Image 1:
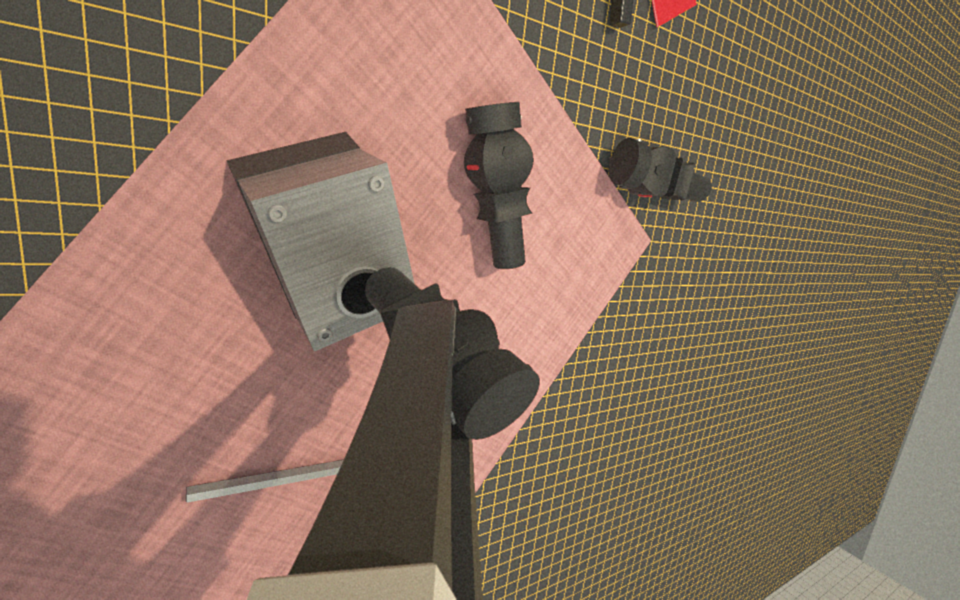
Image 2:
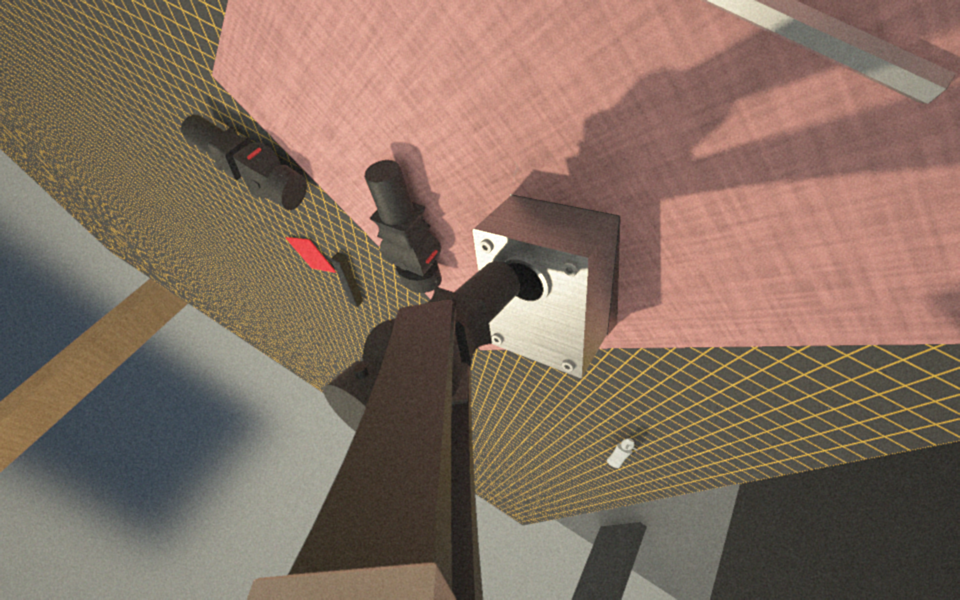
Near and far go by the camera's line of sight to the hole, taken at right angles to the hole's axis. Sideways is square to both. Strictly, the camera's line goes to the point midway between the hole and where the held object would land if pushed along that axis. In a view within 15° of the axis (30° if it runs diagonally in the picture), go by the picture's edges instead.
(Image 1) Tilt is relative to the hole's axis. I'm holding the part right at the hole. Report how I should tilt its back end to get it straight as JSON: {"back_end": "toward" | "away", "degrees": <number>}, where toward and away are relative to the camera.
{"back_end": "toward", "degrees": 4}
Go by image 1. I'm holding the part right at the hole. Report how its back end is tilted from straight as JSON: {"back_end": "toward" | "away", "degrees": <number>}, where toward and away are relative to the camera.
{"back_end": "away", "degrees": 4}
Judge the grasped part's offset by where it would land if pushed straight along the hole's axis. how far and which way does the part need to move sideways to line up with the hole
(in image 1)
8 mm left
